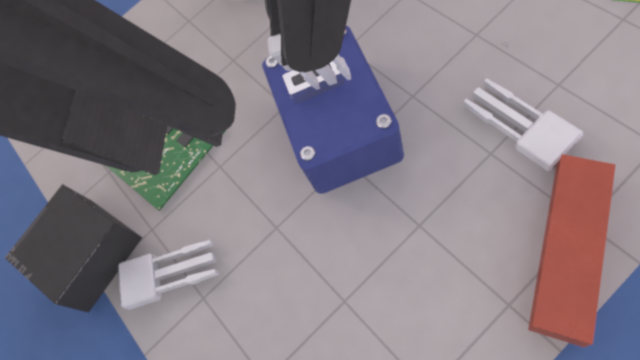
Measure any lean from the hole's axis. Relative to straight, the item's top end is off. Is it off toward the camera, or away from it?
toward

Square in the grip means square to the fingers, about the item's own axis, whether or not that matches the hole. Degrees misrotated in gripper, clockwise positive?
+12.2°

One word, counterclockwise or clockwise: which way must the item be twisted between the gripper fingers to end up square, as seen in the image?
counterclockwise

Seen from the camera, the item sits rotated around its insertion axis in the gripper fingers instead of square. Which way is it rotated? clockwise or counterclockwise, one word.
clockwise

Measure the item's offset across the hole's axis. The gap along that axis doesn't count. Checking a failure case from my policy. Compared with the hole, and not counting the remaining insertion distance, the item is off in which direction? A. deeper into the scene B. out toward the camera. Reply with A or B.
B

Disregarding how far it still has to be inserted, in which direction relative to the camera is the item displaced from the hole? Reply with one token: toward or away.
toward

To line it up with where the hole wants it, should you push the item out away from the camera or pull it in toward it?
Push out

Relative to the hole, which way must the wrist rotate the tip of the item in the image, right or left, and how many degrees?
Left, 8.7 degrees

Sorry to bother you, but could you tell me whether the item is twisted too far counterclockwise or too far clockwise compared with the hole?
Clockwise

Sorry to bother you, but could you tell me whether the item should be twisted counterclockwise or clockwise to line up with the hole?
Counterclockwise

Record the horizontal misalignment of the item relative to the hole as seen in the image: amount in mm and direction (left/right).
7.4 mm right

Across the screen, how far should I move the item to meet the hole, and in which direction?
7.4 mm to the left
